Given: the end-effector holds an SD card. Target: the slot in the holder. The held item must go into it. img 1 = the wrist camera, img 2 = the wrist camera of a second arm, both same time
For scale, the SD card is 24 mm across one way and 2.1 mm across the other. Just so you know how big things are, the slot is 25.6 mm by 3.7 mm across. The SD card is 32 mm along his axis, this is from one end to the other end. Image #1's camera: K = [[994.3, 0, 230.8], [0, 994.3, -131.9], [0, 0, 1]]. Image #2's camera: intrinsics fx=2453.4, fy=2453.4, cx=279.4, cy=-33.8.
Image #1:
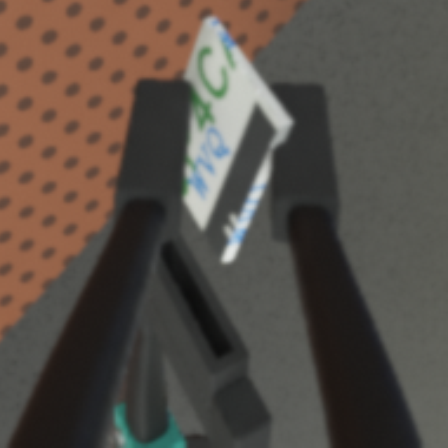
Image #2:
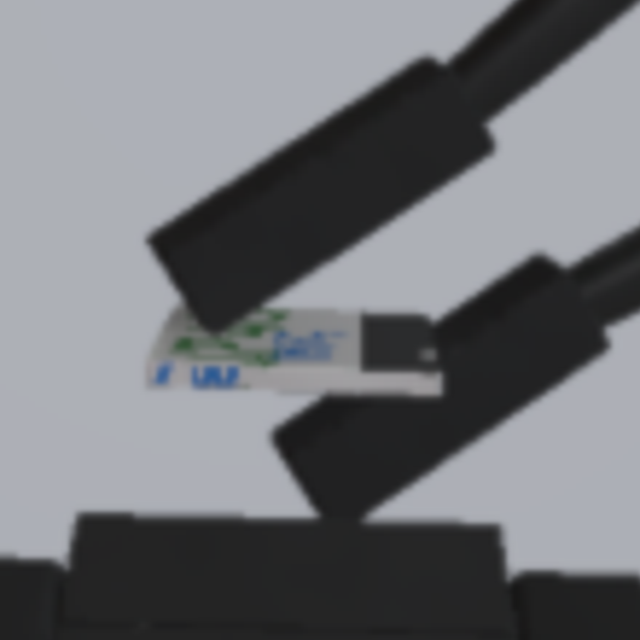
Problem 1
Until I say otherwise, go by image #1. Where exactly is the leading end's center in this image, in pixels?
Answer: (192, 204)
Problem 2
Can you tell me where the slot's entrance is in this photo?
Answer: (193, 296)
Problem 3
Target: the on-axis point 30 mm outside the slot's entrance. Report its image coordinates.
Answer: (193, 201)
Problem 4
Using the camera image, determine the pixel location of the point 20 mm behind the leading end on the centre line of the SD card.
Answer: (225, 121)
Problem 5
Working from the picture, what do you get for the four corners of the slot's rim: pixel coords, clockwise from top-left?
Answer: (155, 246), (171, 239), (234, 350), (216, 360)
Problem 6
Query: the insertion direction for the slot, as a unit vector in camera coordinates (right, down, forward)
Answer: [-0.02, 0.80, 0.60]
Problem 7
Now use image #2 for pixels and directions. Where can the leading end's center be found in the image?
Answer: (292, 379)
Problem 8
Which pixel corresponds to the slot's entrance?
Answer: (287, 568)
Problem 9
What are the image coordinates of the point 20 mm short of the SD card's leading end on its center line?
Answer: (297, 339)
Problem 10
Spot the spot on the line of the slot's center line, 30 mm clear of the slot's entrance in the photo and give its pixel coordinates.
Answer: (292, 374)
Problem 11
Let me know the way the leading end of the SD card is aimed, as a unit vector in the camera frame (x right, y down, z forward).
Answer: [-0.03, 0.01, -1.00]
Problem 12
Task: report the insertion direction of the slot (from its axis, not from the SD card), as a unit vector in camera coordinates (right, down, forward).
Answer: [-0.02, 0.29, -0.96]
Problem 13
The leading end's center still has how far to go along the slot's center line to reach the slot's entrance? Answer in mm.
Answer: 29 mm
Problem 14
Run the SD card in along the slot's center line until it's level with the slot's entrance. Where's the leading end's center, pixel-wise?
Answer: (287, 567)
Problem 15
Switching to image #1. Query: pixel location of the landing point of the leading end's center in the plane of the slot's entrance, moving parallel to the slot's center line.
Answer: (192, 296)
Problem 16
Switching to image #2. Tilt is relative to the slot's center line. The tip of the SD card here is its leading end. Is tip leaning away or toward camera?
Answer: toward
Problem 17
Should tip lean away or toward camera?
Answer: away
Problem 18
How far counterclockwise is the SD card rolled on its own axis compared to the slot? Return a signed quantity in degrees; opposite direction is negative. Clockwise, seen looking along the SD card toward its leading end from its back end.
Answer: 0
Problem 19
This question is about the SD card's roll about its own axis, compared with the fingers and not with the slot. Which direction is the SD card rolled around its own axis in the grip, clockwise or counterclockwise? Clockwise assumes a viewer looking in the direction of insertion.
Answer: counterclockwise
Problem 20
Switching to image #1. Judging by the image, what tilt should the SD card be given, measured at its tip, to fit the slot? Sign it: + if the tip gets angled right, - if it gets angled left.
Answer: 15°
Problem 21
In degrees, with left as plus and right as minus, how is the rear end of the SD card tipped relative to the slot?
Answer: -15°
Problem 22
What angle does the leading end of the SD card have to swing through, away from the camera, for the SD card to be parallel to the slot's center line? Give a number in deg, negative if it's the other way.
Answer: 7
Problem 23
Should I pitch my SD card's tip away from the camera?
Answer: Yes.
